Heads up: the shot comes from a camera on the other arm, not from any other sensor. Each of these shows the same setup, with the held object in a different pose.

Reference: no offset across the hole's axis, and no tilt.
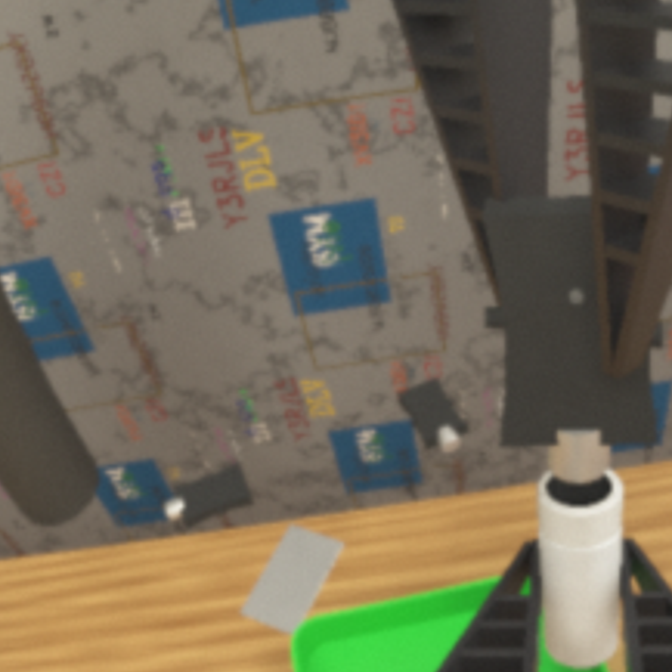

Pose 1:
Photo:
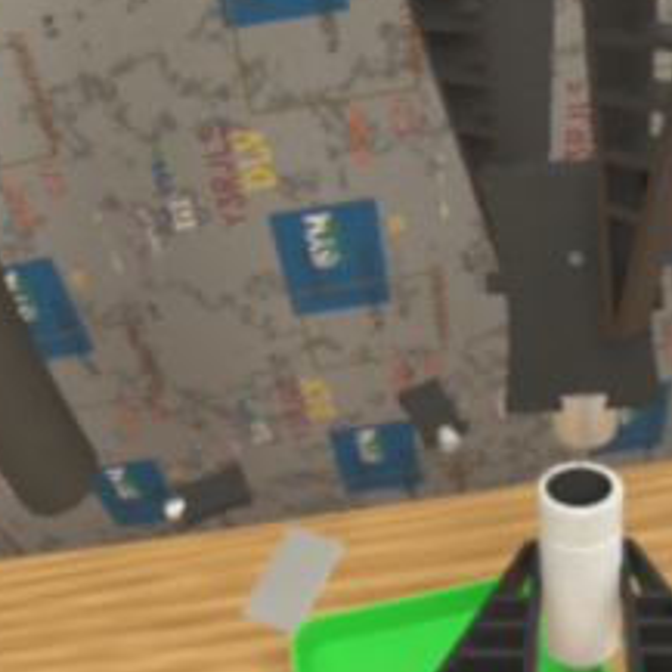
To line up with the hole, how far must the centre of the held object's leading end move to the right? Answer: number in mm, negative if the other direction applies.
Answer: -1.2
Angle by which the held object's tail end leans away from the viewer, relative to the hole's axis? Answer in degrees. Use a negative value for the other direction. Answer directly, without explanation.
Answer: 0

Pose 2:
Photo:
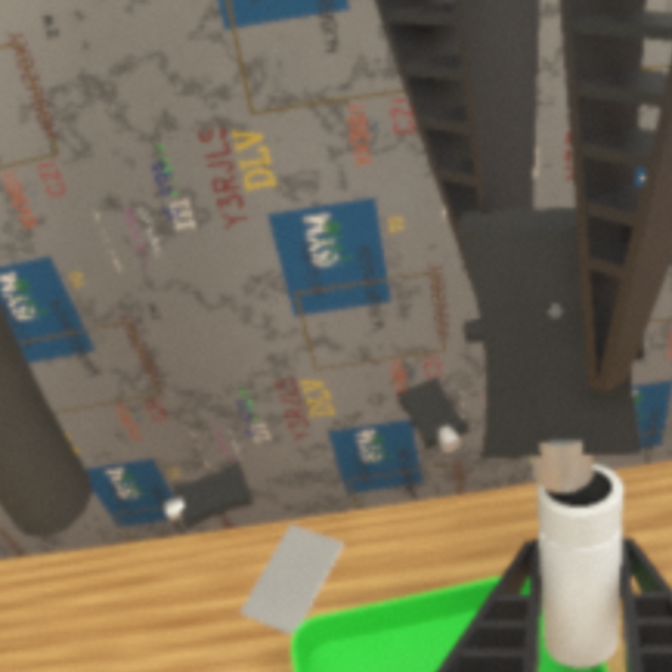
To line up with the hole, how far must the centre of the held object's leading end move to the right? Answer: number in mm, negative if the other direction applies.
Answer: 2.9
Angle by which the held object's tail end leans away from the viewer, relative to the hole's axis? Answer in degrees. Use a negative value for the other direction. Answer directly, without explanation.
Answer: -2

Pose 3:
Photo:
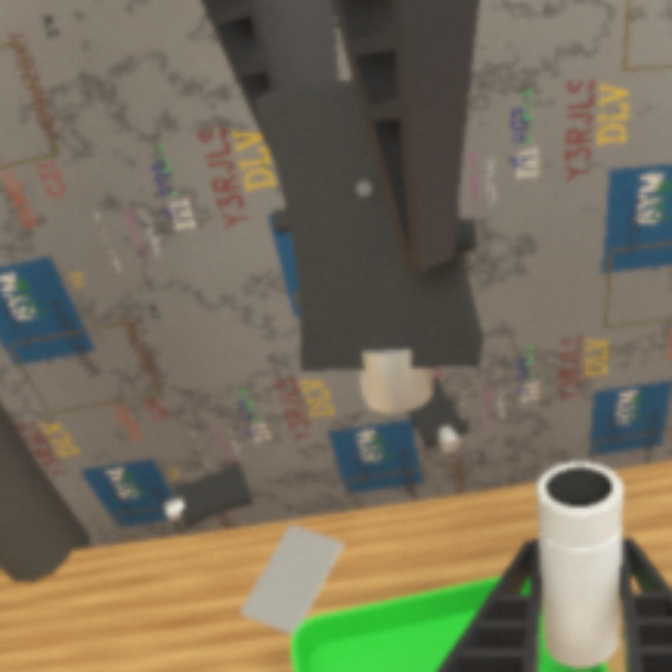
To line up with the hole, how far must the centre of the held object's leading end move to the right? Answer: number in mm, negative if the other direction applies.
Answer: 29.1
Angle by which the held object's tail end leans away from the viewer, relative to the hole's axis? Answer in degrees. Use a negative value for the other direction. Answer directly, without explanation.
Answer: 0

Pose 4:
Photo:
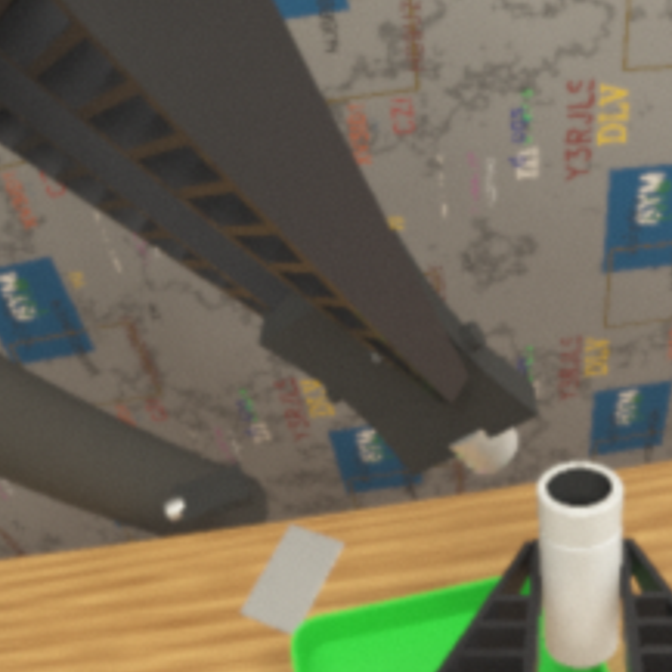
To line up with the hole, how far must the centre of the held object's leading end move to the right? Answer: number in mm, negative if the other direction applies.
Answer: 15.4
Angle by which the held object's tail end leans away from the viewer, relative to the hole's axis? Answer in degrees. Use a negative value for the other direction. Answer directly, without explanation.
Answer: -16

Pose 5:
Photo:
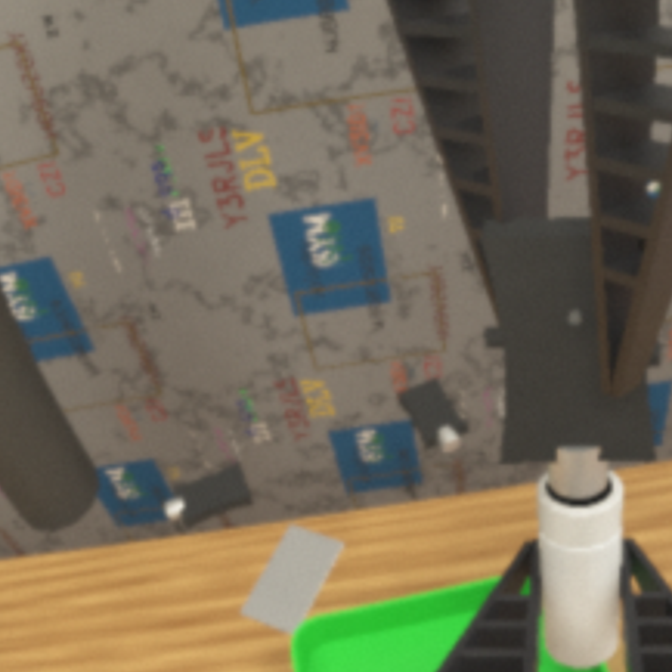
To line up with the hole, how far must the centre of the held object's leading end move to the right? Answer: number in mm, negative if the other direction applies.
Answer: 0.2
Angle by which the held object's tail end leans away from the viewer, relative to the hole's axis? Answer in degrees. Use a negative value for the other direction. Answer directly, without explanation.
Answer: 0

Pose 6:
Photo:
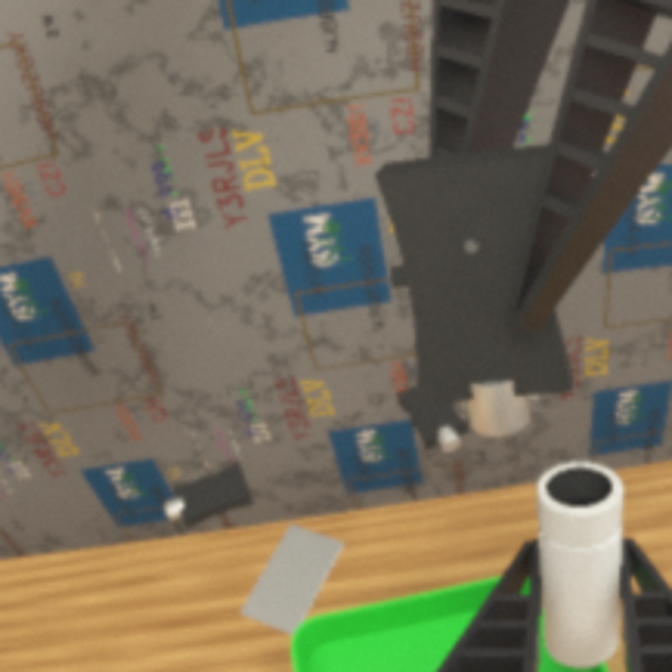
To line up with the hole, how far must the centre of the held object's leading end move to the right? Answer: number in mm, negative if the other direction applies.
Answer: 13.7
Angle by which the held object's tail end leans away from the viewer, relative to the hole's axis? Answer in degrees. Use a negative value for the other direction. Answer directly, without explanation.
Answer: 3
